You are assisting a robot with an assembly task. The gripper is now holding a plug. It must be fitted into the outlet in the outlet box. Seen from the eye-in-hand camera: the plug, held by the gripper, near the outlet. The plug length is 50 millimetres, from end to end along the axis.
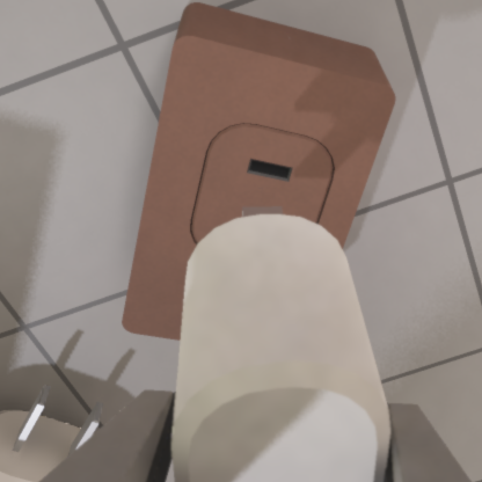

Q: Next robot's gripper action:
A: Roll the plug 13° clockwise, as seen from its back end. Then slide it straight in.

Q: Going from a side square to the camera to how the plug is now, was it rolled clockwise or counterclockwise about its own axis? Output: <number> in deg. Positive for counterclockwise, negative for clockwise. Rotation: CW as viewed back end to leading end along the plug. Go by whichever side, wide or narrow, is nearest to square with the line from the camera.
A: -4

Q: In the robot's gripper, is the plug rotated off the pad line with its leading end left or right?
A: left

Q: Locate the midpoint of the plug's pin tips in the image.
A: (261, 243)

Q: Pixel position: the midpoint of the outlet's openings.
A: (261, 200)

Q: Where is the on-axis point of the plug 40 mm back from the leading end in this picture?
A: (277, 422)

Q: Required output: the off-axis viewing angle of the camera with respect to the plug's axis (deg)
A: 31°

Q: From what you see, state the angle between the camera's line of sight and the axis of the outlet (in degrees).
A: 30°

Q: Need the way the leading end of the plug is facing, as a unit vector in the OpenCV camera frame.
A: [-0.13, -0.49, 0.86]

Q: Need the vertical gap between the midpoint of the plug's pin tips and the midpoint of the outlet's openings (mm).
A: 14.4 mm

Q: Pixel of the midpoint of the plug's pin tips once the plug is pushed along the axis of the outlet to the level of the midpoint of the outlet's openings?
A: (260, 200)

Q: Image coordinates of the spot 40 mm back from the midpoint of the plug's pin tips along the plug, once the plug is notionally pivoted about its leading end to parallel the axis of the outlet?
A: (268, 430)
